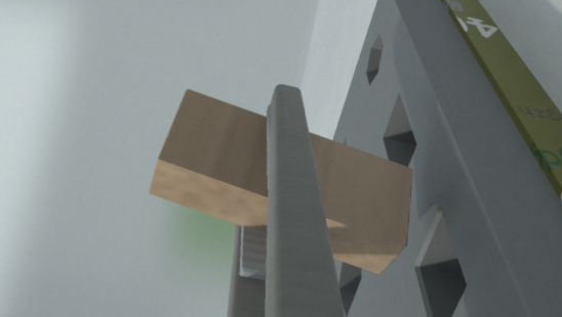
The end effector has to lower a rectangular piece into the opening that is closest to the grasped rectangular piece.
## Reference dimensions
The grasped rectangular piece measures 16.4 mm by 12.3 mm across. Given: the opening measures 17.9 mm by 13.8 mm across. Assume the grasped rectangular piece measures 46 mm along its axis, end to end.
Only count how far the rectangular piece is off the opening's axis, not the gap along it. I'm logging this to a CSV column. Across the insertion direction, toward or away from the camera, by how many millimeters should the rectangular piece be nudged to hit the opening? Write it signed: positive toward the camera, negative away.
6.0
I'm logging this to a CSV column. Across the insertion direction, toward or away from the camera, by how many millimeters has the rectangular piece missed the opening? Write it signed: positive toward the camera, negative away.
-6.0
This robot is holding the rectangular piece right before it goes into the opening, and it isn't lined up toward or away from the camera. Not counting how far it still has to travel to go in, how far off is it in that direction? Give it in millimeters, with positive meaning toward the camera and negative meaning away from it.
-6.0 mm
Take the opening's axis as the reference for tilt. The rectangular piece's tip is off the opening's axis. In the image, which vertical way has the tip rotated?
Down
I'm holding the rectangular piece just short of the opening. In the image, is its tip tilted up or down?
Down
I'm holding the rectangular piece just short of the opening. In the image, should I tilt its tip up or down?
Up
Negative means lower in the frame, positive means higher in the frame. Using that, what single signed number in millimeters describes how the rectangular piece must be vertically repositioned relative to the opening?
-7.9 mm
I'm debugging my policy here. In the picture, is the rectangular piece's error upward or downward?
Upward
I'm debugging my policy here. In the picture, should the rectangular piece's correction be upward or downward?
Downward
